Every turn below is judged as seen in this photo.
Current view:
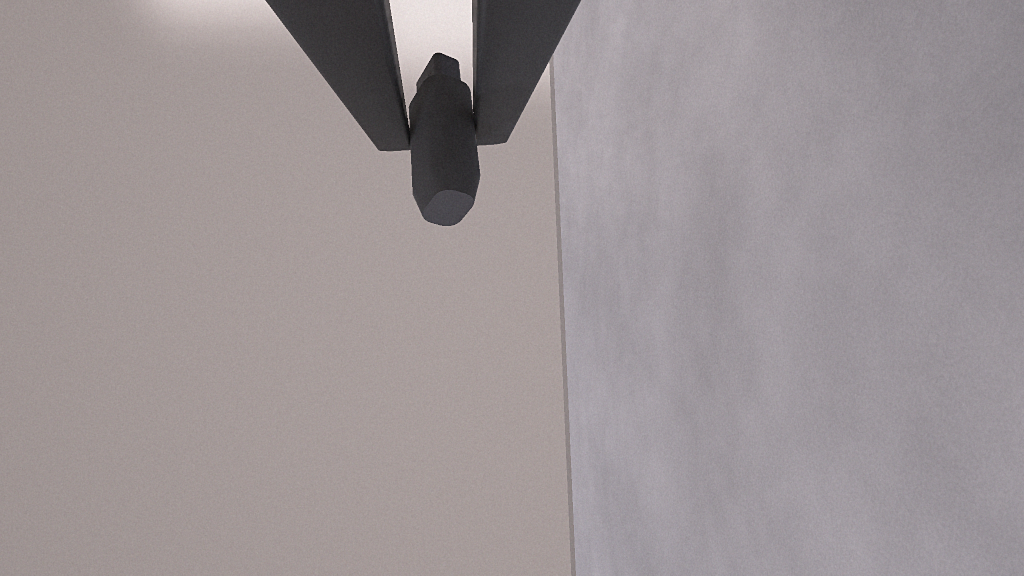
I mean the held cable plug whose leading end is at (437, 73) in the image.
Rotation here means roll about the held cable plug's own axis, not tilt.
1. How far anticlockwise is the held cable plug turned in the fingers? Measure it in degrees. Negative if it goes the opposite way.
-30
